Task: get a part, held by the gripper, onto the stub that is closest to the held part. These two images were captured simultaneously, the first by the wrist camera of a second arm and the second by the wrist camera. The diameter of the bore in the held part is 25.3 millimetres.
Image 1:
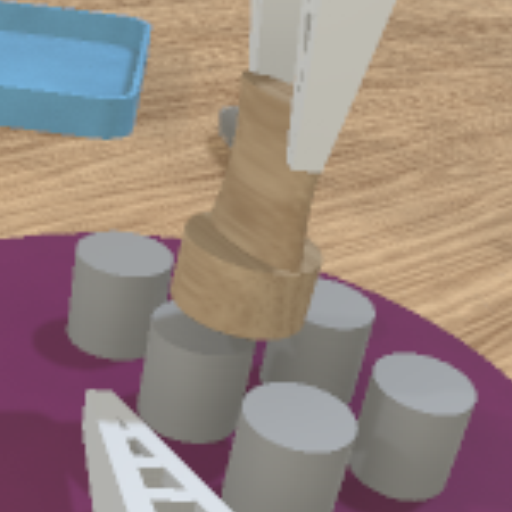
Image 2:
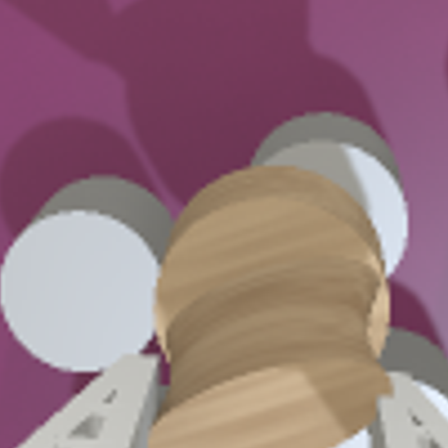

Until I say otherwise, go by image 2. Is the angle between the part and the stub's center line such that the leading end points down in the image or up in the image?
Up
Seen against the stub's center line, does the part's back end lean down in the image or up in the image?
Down
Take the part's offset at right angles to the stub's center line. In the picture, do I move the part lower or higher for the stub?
Move it higher in the picture.
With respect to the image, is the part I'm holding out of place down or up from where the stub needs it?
down
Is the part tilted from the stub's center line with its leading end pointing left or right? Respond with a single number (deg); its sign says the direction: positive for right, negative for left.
-1
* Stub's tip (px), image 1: (204, 326)
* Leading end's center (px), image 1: (237, 305)
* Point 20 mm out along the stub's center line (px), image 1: (219, 247)
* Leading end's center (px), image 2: (274, 270)
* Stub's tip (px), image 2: (321, 225)
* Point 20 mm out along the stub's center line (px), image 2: (319, 262)
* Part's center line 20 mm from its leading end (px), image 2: (270, 324)
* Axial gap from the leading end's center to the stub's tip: 9.2 mm
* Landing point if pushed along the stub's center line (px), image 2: (277, 253)
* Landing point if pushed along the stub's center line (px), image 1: (230, 341)
